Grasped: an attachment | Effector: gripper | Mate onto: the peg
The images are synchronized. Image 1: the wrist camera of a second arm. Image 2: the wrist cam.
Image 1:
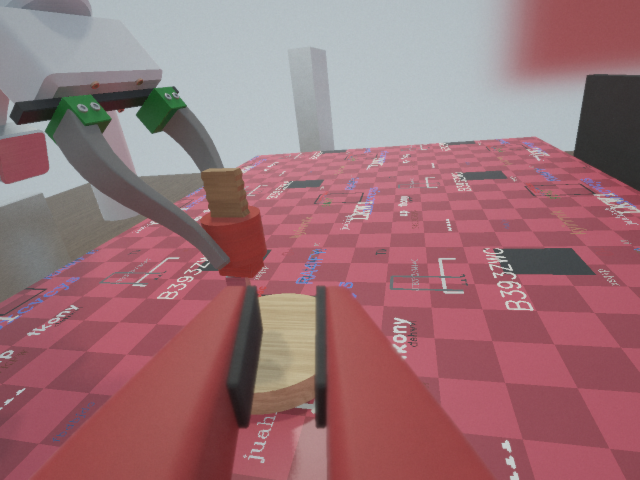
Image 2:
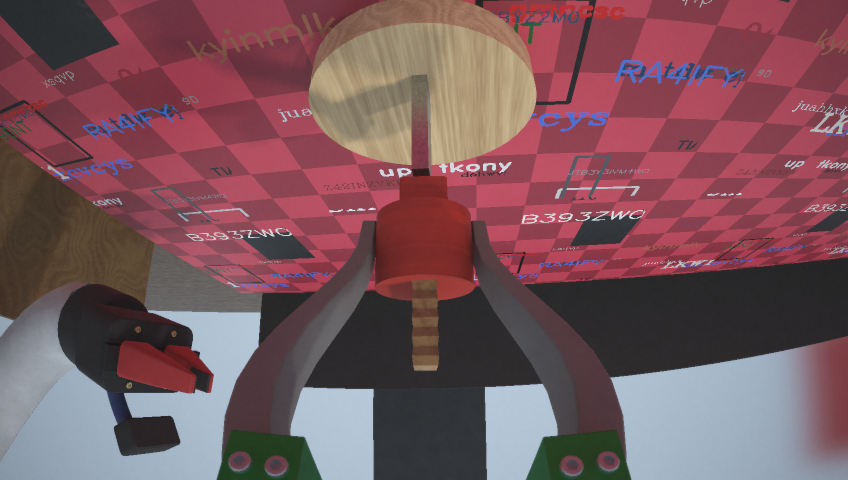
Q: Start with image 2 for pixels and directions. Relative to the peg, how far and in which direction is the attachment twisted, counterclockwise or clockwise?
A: It's twisted 6.3° clockwise.

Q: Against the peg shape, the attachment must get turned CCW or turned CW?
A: CCW

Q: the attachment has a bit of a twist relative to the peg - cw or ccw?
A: cw

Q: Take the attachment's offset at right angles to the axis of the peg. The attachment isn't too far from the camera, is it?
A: Yes, it is.

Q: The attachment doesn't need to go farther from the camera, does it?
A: No, it doesn't.

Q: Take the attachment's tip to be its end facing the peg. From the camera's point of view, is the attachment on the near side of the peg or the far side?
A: The far side.
